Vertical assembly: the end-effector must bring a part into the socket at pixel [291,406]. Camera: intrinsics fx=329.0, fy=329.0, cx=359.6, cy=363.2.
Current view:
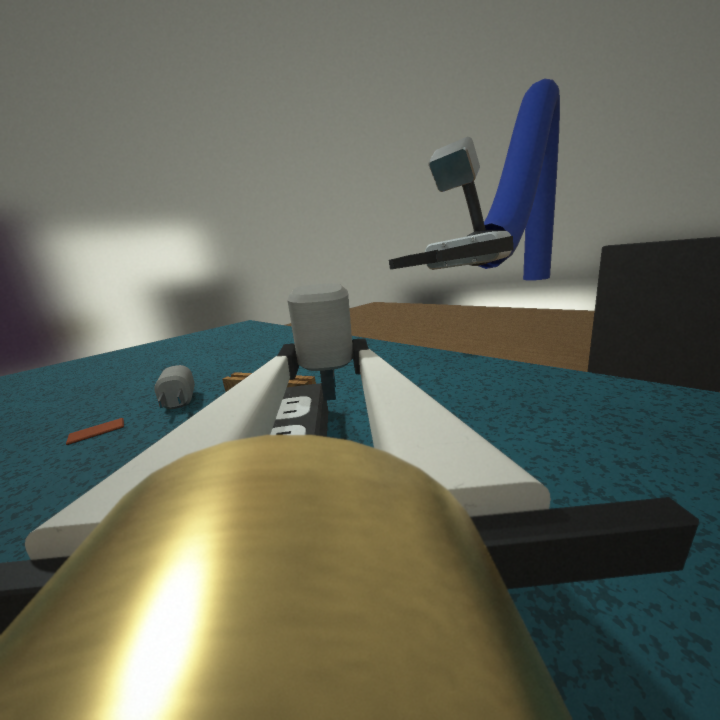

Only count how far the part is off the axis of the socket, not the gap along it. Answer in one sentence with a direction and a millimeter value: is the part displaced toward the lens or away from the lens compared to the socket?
It is displaced 19.8 mm toward the lens.
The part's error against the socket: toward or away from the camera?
Toward
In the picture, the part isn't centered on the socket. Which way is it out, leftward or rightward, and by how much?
Rightward, 22.1 mm
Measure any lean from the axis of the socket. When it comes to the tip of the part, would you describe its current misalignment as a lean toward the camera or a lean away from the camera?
Away
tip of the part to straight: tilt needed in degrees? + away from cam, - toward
-8°
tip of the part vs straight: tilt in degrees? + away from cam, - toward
+8°
